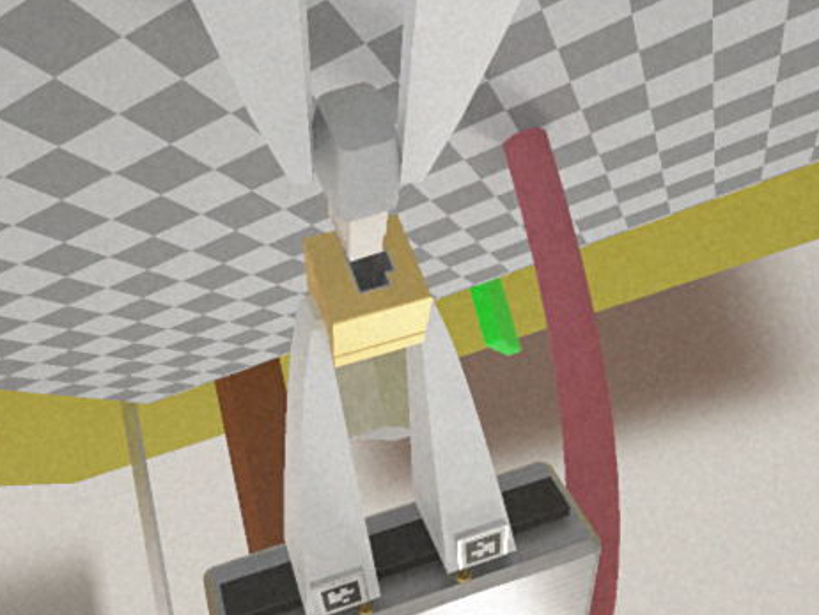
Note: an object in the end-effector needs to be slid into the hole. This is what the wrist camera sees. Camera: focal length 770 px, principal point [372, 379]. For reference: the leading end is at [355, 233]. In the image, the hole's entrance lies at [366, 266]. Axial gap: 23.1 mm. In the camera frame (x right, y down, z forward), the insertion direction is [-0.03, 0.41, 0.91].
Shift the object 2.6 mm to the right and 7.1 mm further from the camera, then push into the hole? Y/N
No. Twist the object 3° clockwise, as seen from its tail end. Then make that move, and push it straight in.
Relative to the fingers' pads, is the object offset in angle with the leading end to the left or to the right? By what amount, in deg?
left, 1°
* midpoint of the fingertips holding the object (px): [356, 158]
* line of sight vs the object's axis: 35°
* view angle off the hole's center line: 32°
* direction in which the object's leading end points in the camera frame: [-0.03, 0.41, 0.91]
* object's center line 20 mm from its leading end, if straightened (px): [356, 166]
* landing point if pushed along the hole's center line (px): [354, 293]
